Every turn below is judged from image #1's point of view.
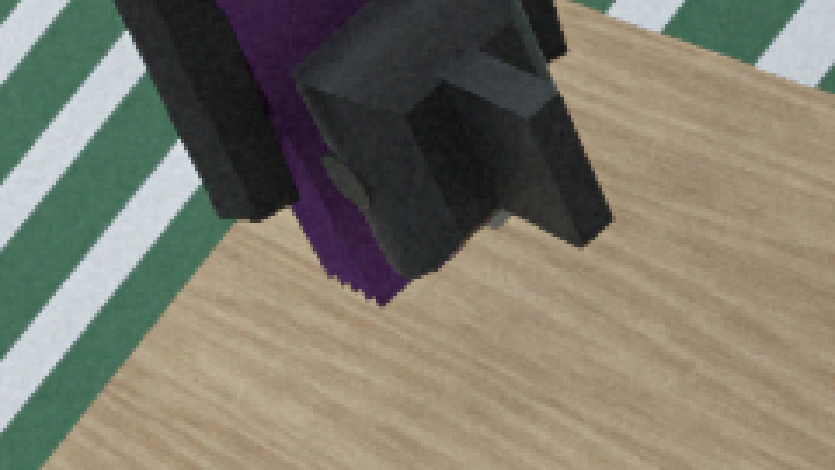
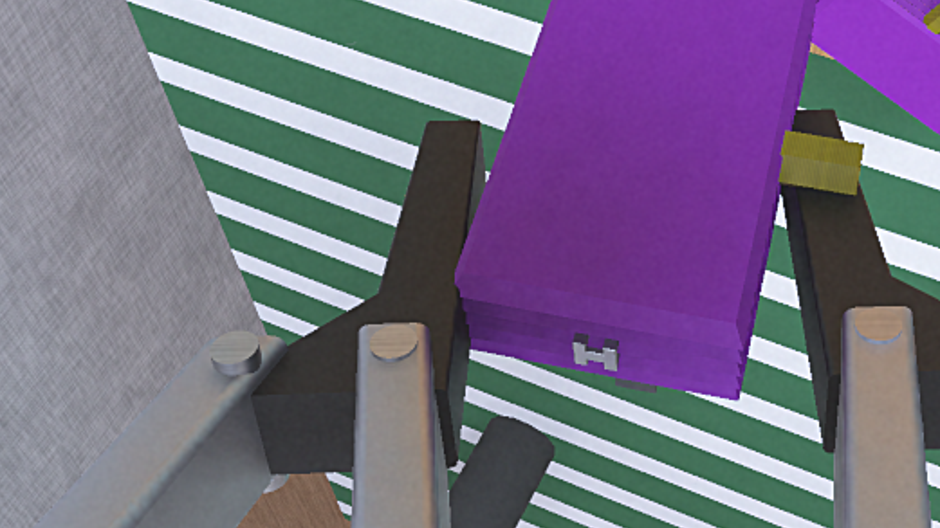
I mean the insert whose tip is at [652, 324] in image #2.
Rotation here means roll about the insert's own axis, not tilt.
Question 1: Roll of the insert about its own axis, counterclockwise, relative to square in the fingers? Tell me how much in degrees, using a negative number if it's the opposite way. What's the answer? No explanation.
14
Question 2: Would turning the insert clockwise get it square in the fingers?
Yes
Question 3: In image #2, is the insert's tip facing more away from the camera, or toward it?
Away
